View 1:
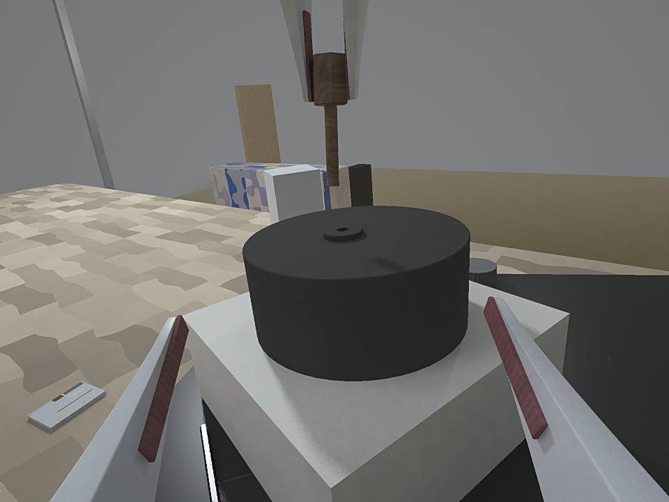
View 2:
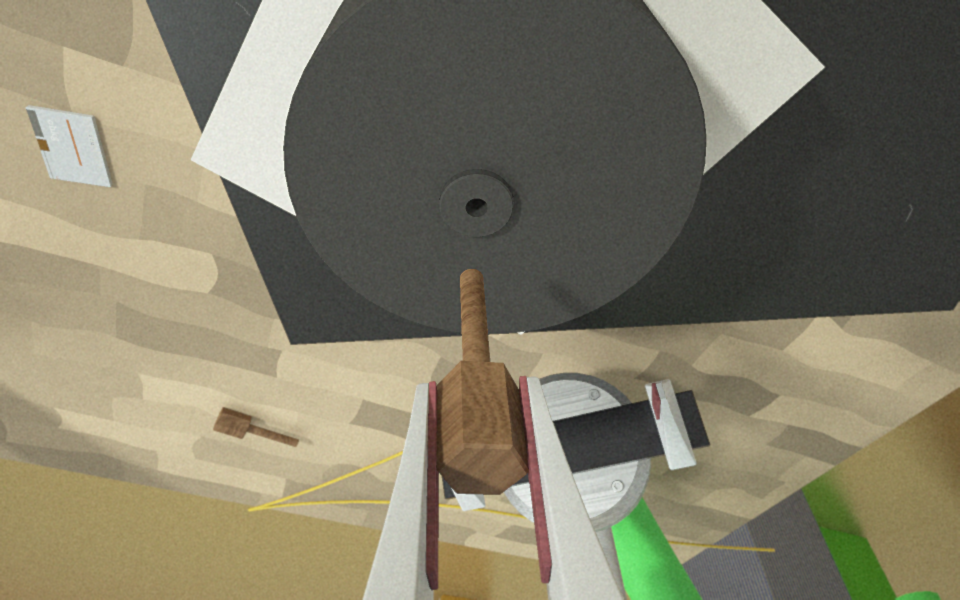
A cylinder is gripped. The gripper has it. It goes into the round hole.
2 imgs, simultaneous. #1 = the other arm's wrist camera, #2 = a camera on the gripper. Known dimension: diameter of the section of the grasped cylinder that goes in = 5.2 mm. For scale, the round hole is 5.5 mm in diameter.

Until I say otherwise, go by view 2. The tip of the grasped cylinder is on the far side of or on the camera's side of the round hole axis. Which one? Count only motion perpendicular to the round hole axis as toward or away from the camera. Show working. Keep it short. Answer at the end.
View 2: leading end at (471, 278), round hole at (476, 207)
View 1: leading end at (333, 185), round hole at (342, 229)
Let g be the gap along the axis, d the offset away from view 2's camera, and s the offset to the right in view 2
s ≈ -1.2 mm
In view 2 it looks 15.6 mm out along the axis: 0.55 g + 0.83 d + 0.01 s = 15.6
In view 1 it looks 18.9 mm out along the axis: 0.96 g - 0.28 d - 0.09 s = 18.9
Solving: g = 21.0 mm, d = 4.9 mm
Final answer: Far side
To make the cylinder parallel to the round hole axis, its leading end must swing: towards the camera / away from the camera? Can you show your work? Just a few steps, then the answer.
If it were straight, the cylinder would be seen about 41° from end-on
It's seen about 36° from end-on
Its rear end leans 41 - 36 = 5° towards the camera, so its leading end points away from the camera
Final answer: Towards
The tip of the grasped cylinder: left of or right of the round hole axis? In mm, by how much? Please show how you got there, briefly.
Leading end at (471, 278), round hole at (476, 207)
Gap along the axis ≈ 21.0 mm
Pushed straight in, it lands at (471, 223)
Its miss has a component of 5.0 px left
Scale that way ≈ 4.04 px/mm
Offset = 5.0 / 4.04 = 1.2 mm
Final answer: 1.2 mm left
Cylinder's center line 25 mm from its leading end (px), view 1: (331, 124)
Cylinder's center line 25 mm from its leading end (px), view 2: (476, 356)
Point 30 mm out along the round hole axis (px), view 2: (477, 289)
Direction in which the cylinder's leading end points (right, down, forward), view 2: [-0.04, -0.62, 0.79]
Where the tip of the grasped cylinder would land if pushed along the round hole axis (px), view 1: (337, 232)
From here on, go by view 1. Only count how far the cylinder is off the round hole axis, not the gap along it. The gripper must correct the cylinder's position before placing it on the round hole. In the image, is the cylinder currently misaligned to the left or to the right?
To the left
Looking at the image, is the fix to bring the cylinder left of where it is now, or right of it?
The fix is to bring it right.
